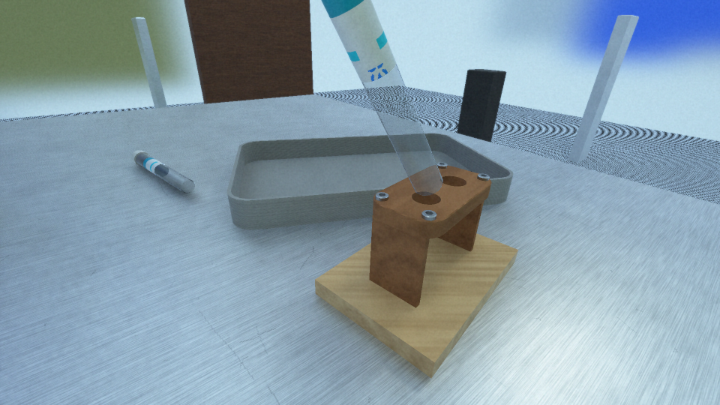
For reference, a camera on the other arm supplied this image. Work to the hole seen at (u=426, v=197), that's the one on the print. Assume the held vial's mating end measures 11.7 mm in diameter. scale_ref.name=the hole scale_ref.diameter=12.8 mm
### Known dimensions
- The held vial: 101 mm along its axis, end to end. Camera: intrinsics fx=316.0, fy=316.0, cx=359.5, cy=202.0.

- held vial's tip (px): (429, 186)
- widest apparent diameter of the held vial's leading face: 27 px
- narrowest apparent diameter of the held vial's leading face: 17 px
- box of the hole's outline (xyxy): [411, 191, 440, 204]
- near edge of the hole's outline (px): (425, 204)
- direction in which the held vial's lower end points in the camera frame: [0.44, 0.66, 0.61]
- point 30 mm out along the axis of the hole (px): (435, 130)

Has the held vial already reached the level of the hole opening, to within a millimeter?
no
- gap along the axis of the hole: 10.5 mm
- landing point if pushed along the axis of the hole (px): (425, 209)

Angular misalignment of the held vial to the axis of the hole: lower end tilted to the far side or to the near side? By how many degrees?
far side, 21°

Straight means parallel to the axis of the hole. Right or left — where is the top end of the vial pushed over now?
It is pushed over to the left.

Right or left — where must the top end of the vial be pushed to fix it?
It must be pushed to the right.

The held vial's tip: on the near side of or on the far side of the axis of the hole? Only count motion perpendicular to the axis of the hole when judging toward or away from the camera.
near side

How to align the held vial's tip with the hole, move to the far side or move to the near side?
far side
